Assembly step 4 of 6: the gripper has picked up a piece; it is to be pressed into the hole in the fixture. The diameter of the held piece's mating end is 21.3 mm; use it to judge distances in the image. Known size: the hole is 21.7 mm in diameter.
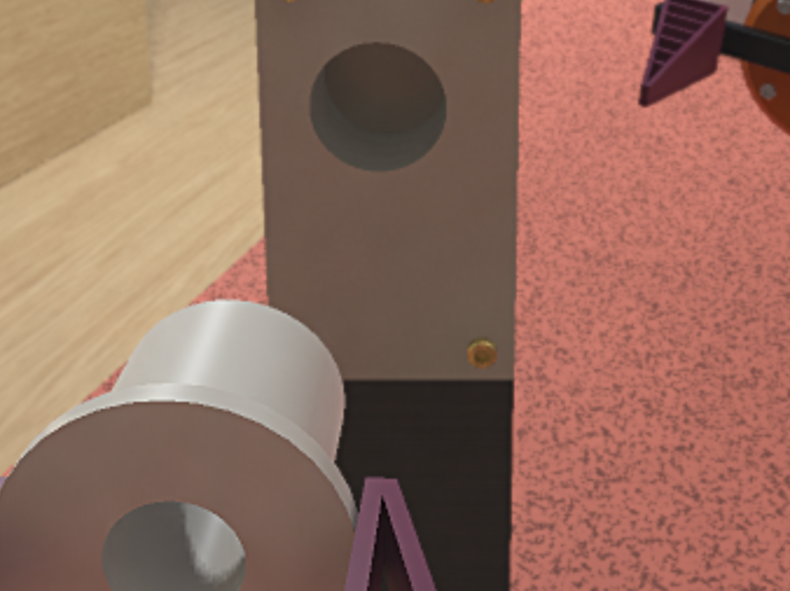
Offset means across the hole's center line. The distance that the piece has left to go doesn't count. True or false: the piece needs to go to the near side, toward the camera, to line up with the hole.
True
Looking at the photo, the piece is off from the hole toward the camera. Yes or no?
No
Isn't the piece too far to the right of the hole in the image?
No
